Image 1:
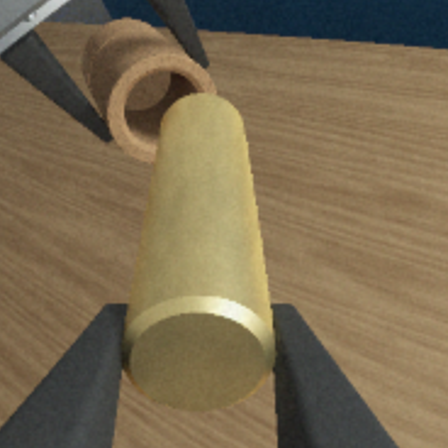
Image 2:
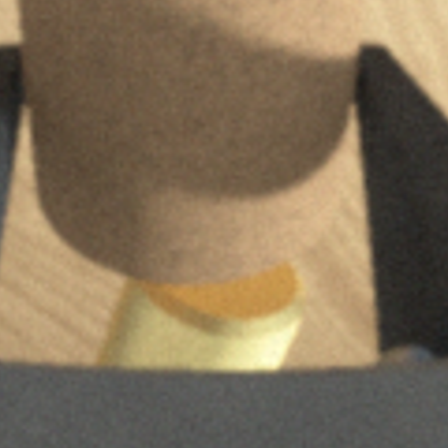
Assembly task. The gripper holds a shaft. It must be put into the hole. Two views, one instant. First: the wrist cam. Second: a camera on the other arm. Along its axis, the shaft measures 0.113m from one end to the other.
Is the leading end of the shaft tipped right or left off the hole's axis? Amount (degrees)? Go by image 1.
right, 17°
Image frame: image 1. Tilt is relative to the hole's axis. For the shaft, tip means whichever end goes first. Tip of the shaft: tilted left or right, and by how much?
Right by 17°
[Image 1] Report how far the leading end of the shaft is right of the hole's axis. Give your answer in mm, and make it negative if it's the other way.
7.0
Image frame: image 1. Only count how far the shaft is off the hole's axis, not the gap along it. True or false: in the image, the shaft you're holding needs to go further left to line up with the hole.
True
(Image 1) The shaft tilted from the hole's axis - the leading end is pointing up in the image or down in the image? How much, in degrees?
up, 2°
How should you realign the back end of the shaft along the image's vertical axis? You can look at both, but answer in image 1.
Tilt it up
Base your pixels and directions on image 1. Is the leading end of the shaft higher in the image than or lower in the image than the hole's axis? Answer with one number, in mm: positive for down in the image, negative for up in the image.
0.0
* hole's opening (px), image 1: [164, 110]
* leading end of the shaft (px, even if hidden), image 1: [202, 131]
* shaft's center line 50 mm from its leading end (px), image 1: [201, 201]
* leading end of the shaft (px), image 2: [224, 268]
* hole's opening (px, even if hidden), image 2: [188, 175]
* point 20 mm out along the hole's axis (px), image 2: [186, 271]
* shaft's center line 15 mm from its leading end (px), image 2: [196, 335]
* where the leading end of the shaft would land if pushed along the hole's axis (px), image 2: [230, 156]
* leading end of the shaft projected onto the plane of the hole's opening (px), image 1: [182, 109]
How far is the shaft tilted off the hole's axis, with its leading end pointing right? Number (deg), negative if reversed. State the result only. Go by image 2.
15
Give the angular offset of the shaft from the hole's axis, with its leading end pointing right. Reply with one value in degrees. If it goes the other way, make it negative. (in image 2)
15
